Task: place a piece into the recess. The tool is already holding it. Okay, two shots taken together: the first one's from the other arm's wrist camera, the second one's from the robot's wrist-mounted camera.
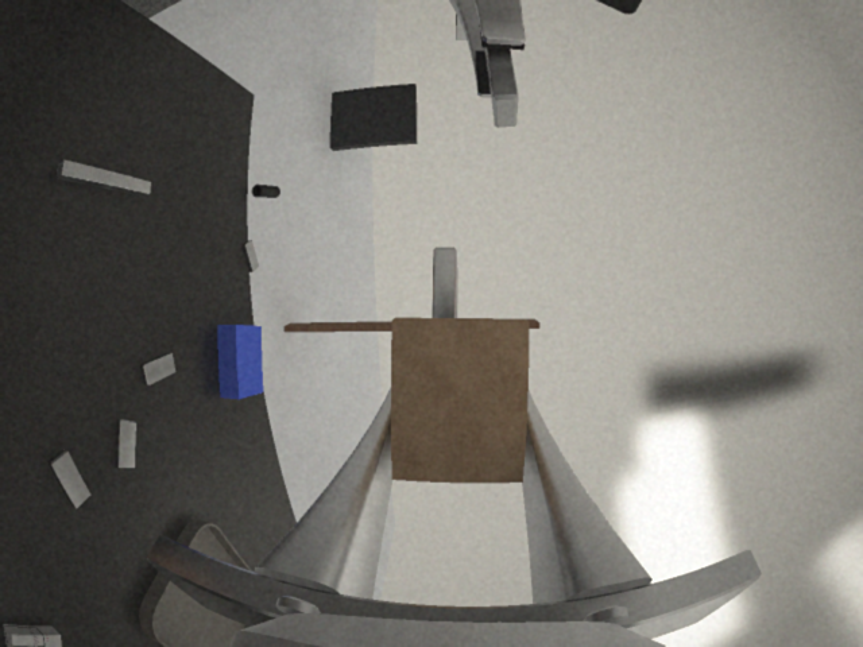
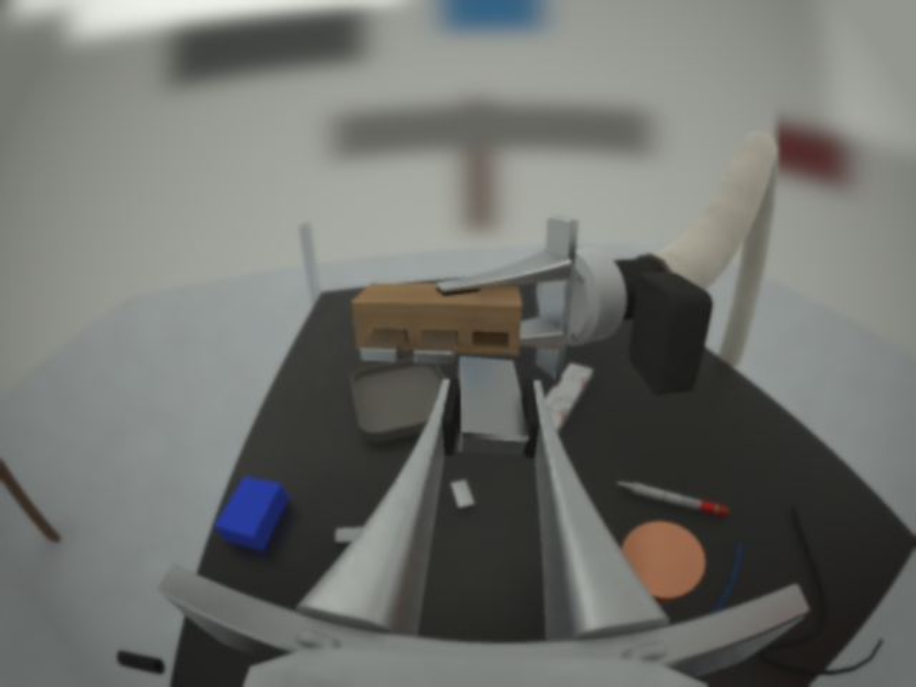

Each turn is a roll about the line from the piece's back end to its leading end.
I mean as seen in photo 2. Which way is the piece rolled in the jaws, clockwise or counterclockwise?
clockwise
